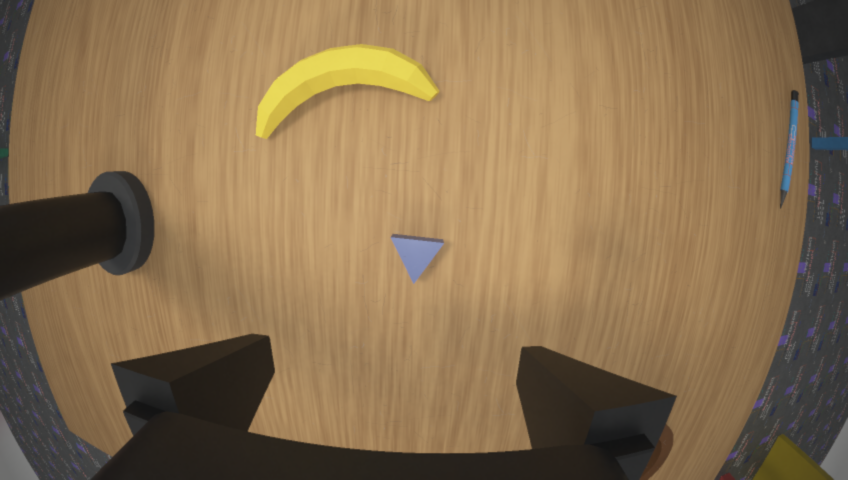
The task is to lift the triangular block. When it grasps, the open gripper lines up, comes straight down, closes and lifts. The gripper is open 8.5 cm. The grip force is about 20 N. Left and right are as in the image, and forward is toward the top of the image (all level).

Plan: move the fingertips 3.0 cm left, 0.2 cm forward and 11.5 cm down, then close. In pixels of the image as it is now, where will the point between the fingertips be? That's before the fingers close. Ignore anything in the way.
(362, 268)

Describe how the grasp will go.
A finger hits the triangular block on the way in.

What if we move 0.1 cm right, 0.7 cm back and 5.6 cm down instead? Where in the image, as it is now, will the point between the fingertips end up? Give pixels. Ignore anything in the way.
(405, 318)

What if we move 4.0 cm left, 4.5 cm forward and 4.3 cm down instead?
(307, 213)

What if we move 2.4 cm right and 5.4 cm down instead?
(453, 306)

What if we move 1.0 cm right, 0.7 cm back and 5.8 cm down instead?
(423, 316)

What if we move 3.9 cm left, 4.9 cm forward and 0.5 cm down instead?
(271, 214)

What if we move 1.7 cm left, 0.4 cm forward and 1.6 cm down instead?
(350, 331)

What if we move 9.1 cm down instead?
(407, 282)
